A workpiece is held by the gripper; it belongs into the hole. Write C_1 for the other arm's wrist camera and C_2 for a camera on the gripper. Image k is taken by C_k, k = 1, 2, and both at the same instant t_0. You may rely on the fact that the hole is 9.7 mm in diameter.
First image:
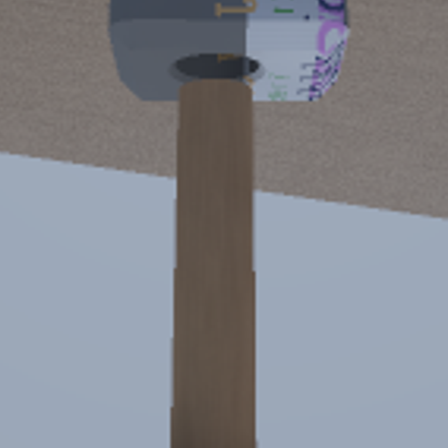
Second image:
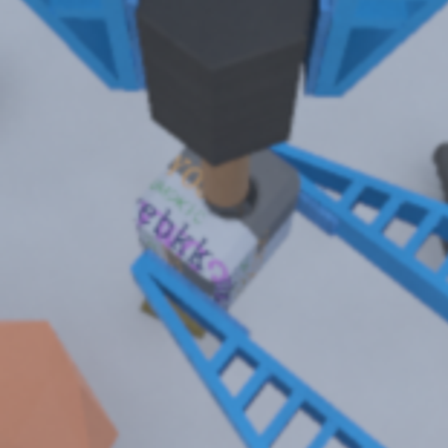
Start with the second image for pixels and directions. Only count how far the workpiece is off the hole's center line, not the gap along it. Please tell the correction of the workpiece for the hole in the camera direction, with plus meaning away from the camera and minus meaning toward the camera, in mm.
-1.0 mm
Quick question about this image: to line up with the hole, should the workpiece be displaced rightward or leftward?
It should be displaced rightward.
